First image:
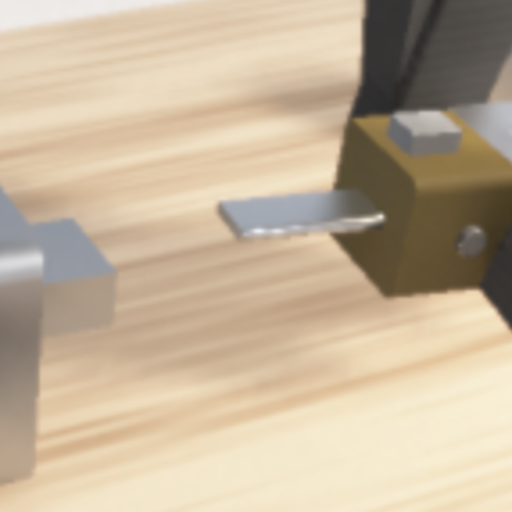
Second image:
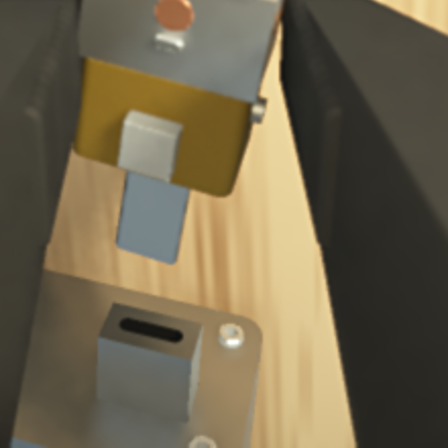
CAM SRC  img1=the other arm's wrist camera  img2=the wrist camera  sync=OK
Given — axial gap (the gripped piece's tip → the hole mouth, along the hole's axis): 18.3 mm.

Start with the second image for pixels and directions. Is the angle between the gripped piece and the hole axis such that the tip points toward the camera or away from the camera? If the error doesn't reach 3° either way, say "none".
none
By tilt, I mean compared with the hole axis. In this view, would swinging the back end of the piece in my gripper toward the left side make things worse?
No
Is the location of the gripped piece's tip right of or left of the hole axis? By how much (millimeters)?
1 mm left
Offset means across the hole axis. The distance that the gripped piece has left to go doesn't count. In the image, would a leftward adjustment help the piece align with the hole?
No
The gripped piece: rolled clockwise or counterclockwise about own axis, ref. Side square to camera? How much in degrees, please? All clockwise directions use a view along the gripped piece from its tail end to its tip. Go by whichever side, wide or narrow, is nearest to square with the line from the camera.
10.5° clockwise
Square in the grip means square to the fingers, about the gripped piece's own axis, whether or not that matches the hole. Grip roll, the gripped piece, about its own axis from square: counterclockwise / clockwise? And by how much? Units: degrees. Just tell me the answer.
15.0° clockwise
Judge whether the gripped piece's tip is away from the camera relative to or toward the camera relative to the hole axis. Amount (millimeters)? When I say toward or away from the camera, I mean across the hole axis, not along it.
4 mm toward
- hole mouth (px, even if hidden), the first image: (92, 271)
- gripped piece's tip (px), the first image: (228, 220)
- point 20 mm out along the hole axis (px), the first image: (237, 248)
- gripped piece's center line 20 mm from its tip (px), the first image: (374, 207)
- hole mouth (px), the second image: (151, 330)
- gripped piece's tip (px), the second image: (146, 252)
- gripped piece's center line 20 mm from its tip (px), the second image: (165, 136)
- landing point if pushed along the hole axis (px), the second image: (141, 349)
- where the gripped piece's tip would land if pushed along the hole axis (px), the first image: (93, 241)
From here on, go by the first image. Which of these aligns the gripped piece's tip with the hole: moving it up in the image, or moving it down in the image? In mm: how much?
4 mm down
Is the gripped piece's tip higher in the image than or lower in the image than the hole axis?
higher
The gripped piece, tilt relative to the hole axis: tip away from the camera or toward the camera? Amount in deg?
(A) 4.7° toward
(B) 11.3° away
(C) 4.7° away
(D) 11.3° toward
C
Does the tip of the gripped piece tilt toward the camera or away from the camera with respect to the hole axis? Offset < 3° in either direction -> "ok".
away
